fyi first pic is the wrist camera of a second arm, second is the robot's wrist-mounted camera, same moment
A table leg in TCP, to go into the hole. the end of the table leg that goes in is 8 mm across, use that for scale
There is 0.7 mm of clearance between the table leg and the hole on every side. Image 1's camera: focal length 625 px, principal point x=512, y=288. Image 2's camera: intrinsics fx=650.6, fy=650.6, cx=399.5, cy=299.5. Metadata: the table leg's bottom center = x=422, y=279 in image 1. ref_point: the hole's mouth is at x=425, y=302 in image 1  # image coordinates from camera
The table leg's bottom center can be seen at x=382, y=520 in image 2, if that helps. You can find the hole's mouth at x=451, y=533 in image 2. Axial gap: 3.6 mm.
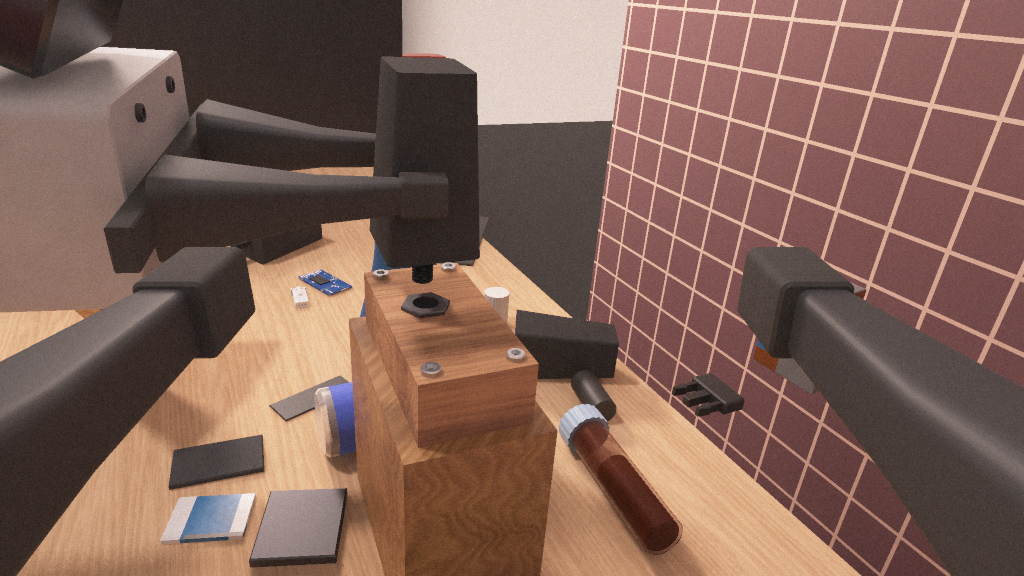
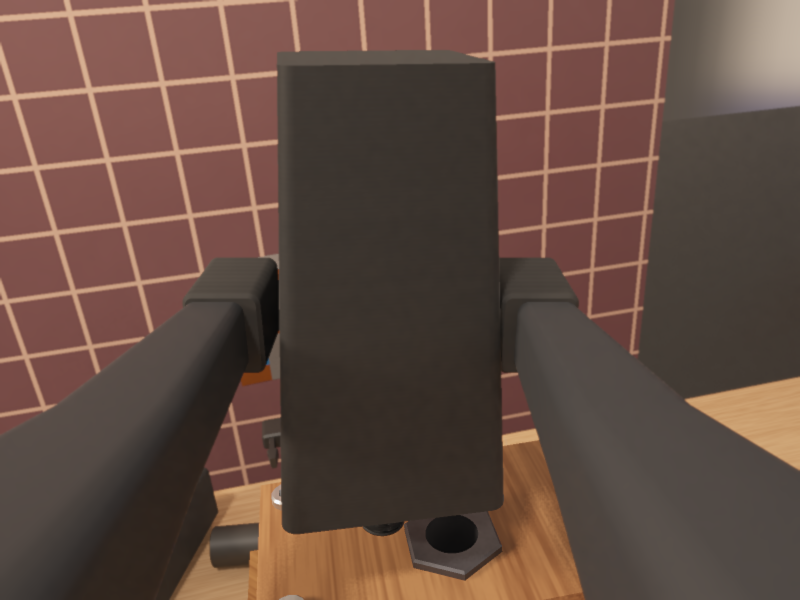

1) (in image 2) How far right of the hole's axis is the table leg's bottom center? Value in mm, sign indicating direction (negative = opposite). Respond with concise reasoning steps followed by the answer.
Bottom at x=382, y=520, hole at x=451, y=533
Gap along the axis ≈ 3.6 mm
Pushed straight in, it lands at x=384, y=536
Its miss has a component of 67.6 px left
Scale that way ≈ 5.66 px/mm
Offset = 67.6 / 5.66 = 11.9 mm
Answer: -11.9

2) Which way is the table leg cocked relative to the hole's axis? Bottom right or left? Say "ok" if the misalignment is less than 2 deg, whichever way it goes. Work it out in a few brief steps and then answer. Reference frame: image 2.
Bottom at x=382, y=520
50 mm back along its center line: x=378, y=250
If it were straight, that would be at x=355, y=253
The difference has a component of 23.0 px right
At about 7.02 px/mm, that's 23.0 / 7.02 = 3.3 mm
Its back end leans asin(3.3 / 50) = 4° that way, so its bottom points left
Answer: Left

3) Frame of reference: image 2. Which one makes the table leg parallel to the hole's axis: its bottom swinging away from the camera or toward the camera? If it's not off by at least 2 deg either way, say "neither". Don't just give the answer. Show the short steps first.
Bottom at x=382, y=520
50 mm back along its center line: x=378, y=250
If it were straight, that would be at x=355, y=253
The difference has a component of 1.7 px away from the camera
At about 2.51 px/mm, that's 1.7 / 2.51 = 0.7 mm
Its back end leans asin(0.7 / 50) = 1° that way, so its bottom points toward the camera
Answer: neither

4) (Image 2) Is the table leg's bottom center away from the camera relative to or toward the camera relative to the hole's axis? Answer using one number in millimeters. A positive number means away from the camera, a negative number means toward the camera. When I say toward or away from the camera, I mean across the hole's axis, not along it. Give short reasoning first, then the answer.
Image 2: bottom at x=382, y=520, hole at x=451, y=533
Image 1: bottom at x=422, y=279, hole at x=425, y=302
Let g be the gap along the axis, d the offset away from image 2's camera, and s the offset to the right in image 2
s ≈ -11.9 mm
In image 2 it looks 2.2 mm out along the axis: 0.71 g + 0.7 d + 0.05 s = 2.2
In image 1 it looks -1.3 mm across the axis (right is positive): 0.99 d + 0.14 s = -1.3
Solving: g = 3.6 mm, d = 0.4 mm
Answer: 0.4
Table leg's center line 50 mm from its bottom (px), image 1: x=425, y=147
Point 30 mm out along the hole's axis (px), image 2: x=445, y=389
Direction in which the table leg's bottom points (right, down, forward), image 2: [0.00, 0.91, 0.41]
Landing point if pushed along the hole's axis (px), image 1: x=422, y=287

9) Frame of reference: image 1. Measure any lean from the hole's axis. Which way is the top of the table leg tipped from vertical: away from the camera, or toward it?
toward

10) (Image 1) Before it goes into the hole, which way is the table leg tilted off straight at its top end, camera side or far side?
Camera side

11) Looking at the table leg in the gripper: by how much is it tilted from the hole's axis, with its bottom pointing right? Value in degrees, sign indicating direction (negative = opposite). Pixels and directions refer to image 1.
-1

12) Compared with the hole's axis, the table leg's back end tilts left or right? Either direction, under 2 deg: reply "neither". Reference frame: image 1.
neither
